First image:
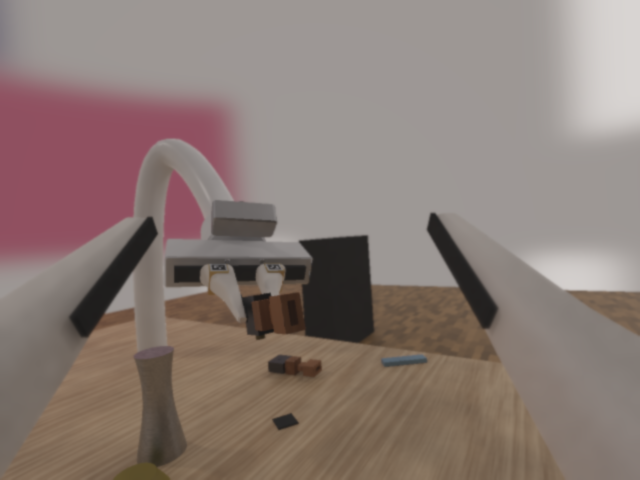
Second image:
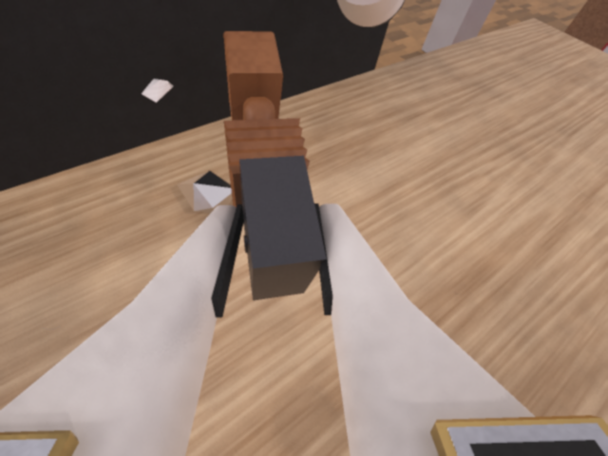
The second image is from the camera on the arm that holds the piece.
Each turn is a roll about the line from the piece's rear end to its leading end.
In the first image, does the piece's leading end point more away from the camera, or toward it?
Toward
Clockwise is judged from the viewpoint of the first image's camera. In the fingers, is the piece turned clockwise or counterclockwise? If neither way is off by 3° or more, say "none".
Counterclockwise
